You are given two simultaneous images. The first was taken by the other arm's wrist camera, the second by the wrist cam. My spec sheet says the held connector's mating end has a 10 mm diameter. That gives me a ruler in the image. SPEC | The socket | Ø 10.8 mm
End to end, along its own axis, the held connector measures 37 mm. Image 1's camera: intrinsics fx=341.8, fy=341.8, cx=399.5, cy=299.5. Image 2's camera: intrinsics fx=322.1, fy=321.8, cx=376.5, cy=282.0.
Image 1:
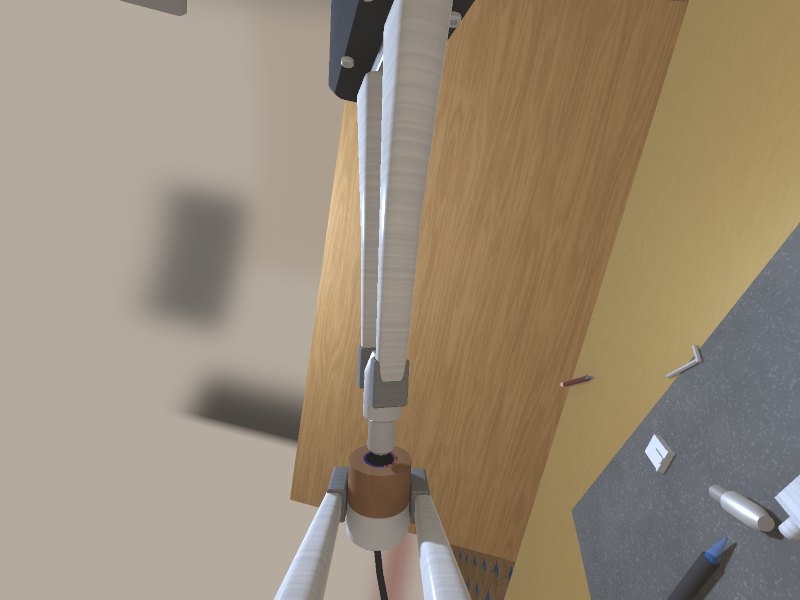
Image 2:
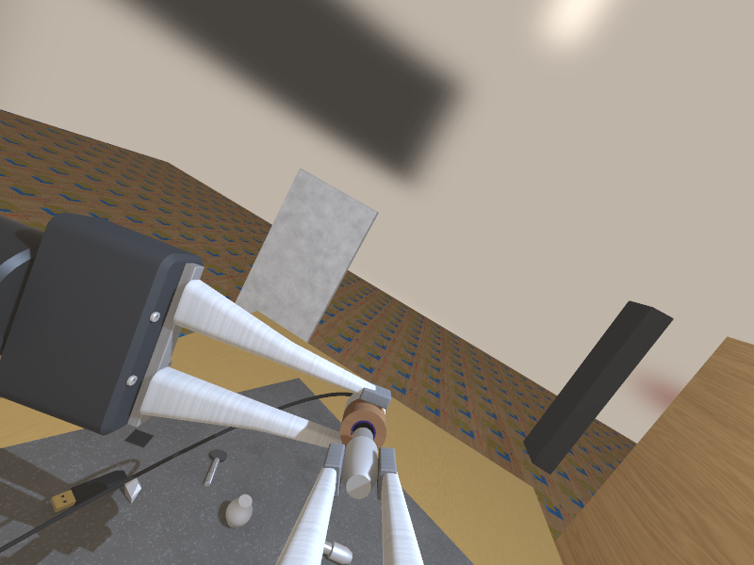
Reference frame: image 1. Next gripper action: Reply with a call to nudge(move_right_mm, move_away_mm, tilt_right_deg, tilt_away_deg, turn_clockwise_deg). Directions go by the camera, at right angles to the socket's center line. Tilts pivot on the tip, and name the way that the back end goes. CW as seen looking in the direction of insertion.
nudge(0.0, 0.0, 0, 0, 0)
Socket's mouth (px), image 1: [380, 458]
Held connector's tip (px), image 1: [380, 450]
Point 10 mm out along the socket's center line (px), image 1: [381, 432]
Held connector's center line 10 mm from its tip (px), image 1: [381, 424]
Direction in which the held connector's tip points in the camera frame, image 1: [-0.05, 1.00, 0.05]
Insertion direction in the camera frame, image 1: [-0.05, 1.00, 0.05]
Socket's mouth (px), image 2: [363, 432]
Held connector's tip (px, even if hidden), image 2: [362, 435]
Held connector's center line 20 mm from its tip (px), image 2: [360, 459]
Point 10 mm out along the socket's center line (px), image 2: [362, 443]
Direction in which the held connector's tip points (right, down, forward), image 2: [0.00, -0.04, 1.00]
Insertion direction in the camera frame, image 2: [0.00, -0.04, 1.00]
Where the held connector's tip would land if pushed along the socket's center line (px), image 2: [363, 432]
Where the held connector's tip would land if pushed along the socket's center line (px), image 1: [380, 458]
